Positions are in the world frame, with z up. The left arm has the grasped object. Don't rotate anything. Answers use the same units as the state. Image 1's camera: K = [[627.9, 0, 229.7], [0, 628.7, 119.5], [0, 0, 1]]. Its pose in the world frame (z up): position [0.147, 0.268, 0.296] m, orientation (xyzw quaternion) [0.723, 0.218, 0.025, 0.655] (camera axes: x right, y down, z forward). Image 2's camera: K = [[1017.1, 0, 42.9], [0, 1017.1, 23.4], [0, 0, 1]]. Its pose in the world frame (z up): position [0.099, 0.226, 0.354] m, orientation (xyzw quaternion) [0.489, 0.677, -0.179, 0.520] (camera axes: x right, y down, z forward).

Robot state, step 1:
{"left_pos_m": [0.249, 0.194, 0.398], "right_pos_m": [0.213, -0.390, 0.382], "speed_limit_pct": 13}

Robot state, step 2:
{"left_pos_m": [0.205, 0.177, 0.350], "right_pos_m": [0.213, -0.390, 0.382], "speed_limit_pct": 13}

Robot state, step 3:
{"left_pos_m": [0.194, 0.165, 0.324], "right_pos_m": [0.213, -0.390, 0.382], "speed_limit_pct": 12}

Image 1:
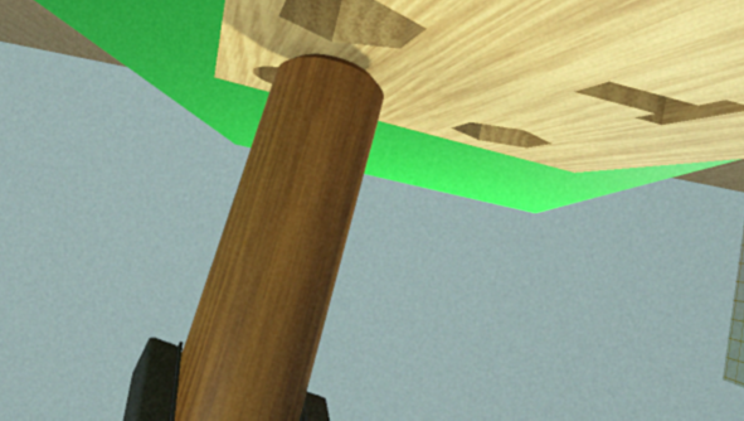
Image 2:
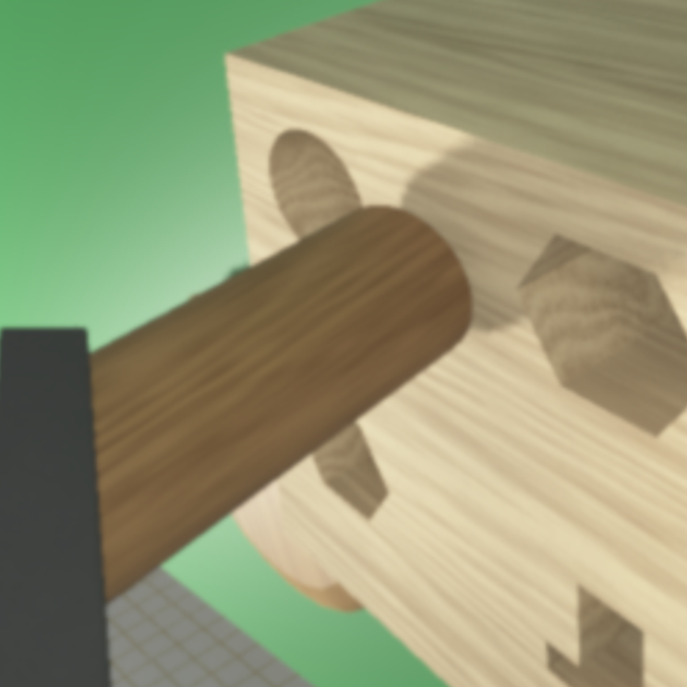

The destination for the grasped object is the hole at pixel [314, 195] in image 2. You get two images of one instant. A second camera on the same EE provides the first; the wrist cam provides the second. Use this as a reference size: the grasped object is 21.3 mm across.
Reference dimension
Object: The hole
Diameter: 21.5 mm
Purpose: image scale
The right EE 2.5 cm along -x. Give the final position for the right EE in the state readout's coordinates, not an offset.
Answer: [0.188, -0.390, 0.382]
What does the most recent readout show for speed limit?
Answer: 12%
